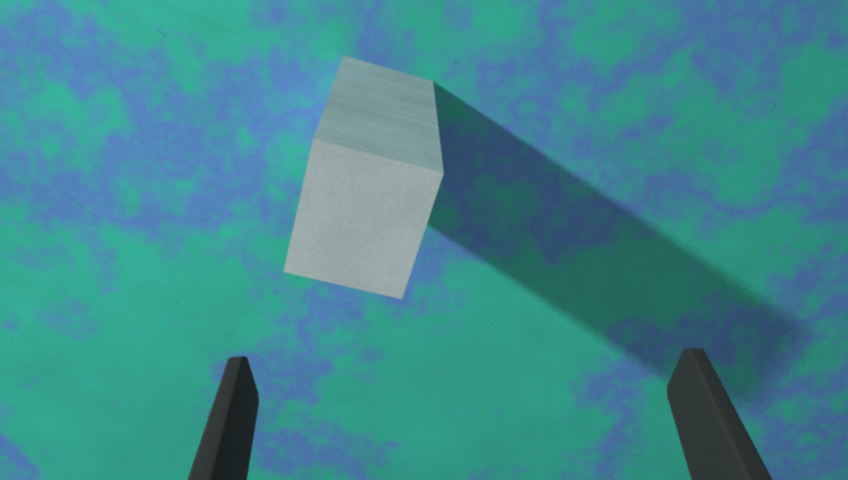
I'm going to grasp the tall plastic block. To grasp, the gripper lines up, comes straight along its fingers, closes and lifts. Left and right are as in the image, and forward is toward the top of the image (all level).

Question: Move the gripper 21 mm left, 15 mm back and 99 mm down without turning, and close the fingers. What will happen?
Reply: It slips out as the fingers close.

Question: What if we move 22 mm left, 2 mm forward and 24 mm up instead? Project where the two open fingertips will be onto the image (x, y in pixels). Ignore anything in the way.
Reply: (94, 457) and (600, 447)

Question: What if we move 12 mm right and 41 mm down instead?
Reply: (331, 271) and (665, 266)

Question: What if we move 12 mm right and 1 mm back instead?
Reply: (311, 380) and (730, 372)
